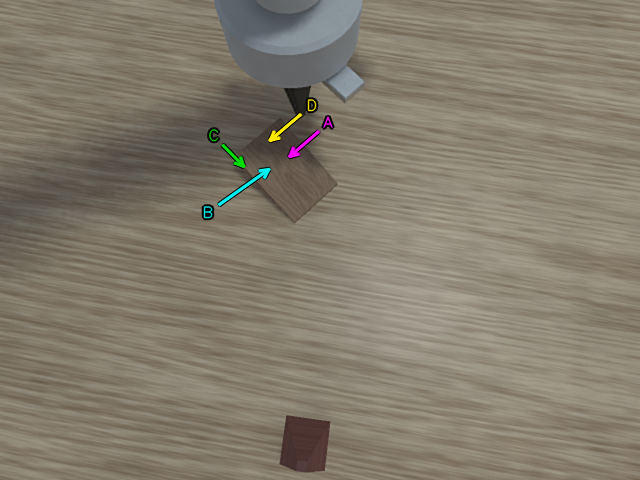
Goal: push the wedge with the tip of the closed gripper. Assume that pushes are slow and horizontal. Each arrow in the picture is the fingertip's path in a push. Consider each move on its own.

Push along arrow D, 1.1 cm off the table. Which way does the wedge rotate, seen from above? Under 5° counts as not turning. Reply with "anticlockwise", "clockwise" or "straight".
anticlockwise

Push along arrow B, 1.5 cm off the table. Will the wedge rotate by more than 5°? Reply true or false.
false

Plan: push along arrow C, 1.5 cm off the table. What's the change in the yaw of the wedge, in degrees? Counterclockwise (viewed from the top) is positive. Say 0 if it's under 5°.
13
